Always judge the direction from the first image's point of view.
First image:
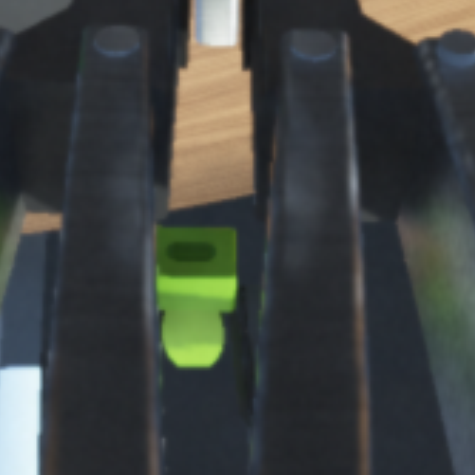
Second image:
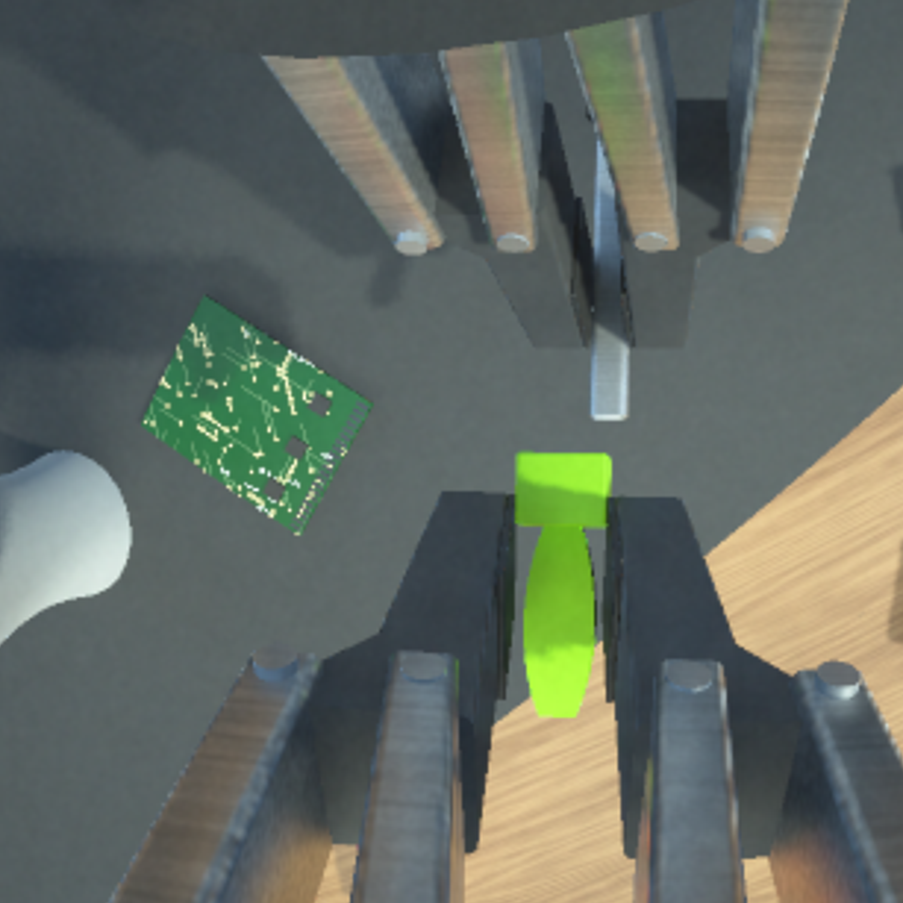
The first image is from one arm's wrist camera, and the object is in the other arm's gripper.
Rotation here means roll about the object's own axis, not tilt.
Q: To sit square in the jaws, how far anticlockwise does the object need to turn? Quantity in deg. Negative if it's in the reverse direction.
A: 7
